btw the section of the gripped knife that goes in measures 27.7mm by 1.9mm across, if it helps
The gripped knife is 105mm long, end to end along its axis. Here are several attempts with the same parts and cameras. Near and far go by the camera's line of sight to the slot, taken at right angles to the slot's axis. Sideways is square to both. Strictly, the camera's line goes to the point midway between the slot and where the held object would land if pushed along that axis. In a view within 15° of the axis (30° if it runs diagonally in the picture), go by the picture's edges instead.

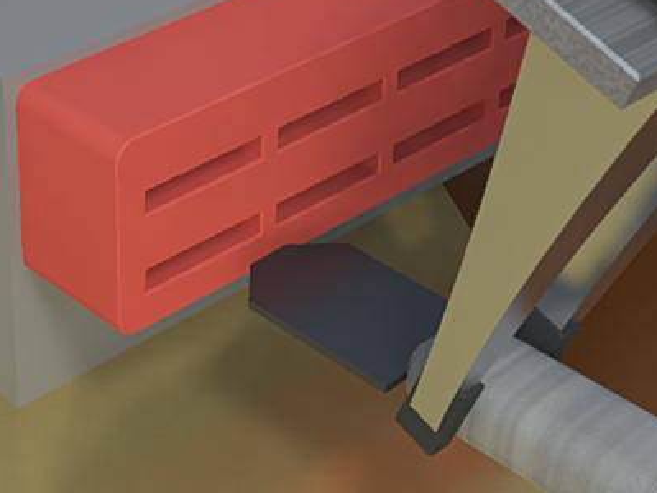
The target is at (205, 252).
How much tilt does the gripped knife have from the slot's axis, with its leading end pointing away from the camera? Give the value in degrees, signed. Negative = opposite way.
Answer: -2
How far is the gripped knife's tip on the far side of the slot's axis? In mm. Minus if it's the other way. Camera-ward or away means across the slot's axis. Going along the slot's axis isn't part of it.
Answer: 0.7
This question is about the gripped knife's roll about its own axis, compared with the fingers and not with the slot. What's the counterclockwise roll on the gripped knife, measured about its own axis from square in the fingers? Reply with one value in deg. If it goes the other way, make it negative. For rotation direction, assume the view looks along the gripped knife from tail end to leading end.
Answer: 0
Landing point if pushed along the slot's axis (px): (222, 229)
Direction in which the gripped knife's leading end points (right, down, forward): [-0.64, -0.34, 0.69]

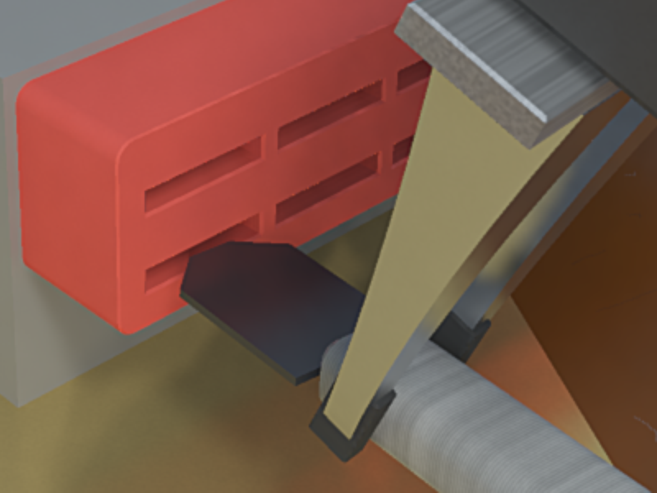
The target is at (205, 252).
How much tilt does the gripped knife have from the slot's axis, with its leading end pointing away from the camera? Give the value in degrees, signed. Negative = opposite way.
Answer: 3
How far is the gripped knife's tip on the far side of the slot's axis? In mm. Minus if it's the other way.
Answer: -2.7
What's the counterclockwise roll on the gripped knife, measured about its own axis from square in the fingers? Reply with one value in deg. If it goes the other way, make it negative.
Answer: -4
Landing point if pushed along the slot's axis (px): (200, 245)
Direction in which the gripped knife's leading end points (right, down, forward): [-0.56, -0.36, 0.75]

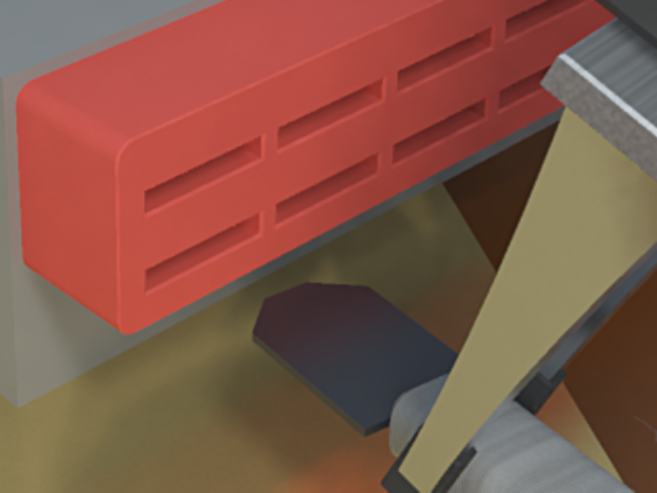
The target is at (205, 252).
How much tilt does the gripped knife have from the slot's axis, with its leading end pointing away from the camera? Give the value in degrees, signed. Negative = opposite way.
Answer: 6
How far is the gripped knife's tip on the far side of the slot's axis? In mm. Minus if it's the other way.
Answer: 5.9
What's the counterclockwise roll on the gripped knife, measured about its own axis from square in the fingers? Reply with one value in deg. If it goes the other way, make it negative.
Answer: 0
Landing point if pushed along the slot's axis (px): (225, 255)
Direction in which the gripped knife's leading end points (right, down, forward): [-0.49, -0.36, 0.79]

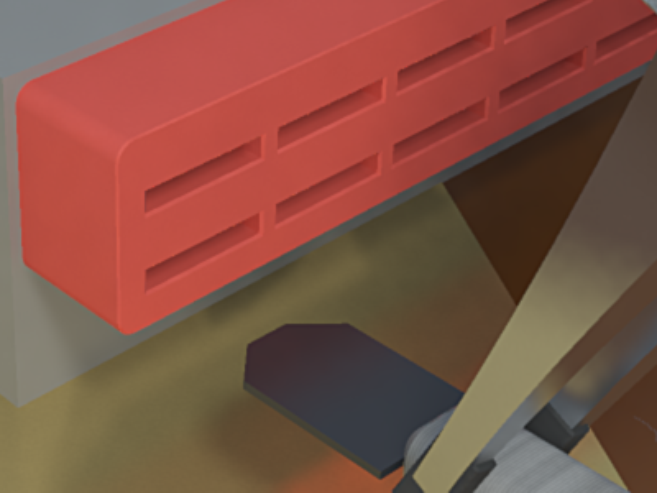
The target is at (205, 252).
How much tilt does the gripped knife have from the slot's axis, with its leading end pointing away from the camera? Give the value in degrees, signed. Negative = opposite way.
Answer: 0
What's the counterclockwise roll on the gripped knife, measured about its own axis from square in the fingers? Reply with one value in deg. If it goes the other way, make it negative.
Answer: 13
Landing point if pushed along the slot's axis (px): (186, 285)
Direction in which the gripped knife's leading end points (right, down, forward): [-0.62, -0.32, 0.72]

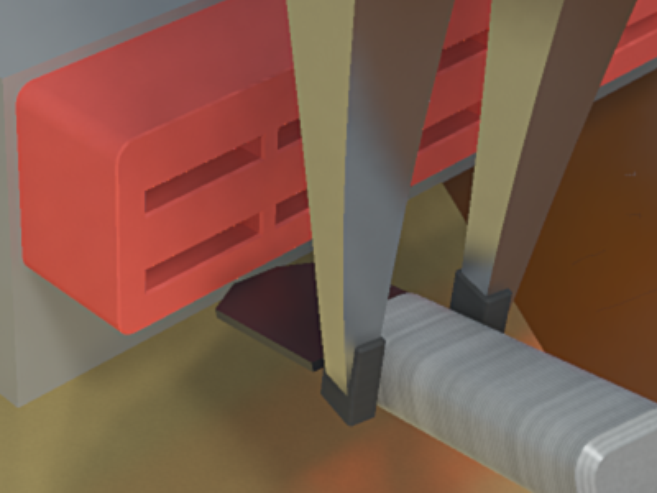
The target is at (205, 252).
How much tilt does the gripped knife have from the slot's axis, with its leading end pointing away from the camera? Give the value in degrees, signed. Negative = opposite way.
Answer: 20
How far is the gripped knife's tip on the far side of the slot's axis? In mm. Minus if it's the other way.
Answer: 2.0
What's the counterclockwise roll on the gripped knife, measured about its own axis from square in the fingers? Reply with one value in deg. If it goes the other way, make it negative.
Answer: 2
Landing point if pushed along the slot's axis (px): (213, 251)
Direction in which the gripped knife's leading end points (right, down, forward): [-0.41, -0.13, 0.91]

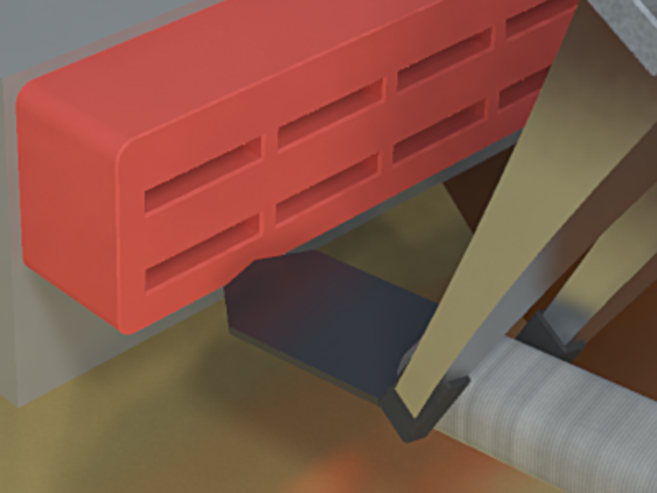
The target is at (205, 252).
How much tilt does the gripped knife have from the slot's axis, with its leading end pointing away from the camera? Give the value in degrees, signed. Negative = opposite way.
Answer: -6
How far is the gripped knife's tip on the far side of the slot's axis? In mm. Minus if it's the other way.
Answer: 0.0
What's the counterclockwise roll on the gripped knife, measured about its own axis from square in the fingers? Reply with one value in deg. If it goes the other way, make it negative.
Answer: 15
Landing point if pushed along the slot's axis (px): (204, 253)
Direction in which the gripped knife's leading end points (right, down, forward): [-0.73, -0.28, 0.62]

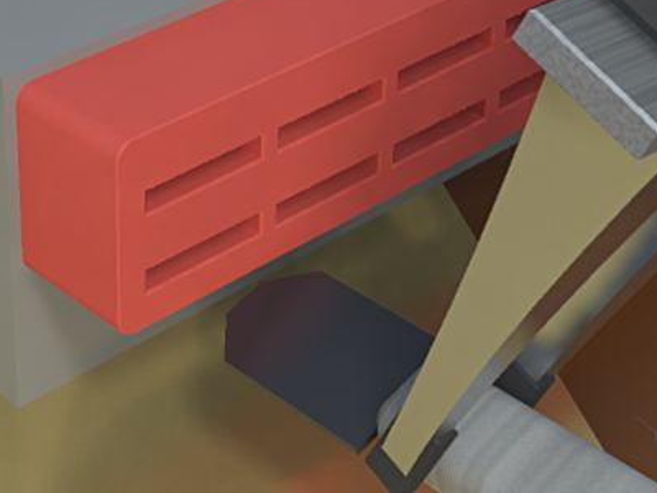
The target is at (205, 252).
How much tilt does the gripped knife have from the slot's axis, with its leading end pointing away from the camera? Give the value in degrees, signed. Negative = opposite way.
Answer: -2
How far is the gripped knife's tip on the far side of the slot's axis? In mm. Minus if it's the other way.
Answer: 3.6
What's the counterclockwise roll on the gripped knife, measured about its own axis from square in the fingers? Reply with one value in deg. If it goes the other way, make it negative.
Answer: 22
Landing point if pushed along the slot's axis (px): (205, 274)
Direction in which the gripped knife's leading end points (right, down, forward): [-0.63, -0.34, 0.70]

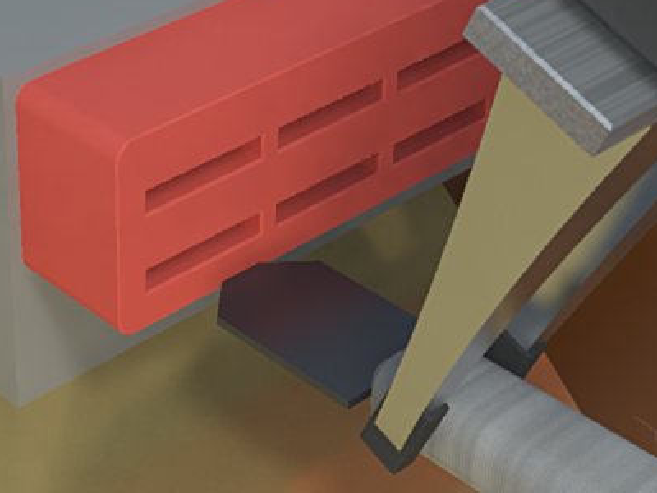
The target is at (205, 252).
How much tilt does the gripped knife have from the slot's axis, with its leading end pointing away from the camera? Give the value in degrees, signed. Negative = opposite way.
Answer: 0
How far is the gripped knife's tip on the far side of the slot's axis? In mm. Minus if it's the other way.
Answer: 0.0
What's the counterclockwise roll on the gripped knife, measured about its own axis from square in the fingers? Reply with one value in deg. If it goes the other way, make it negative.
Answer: 0
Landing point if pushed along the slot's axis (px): (205, 252)
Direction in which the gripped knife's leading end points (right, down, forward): [-0.62, -0.33, 0.72]
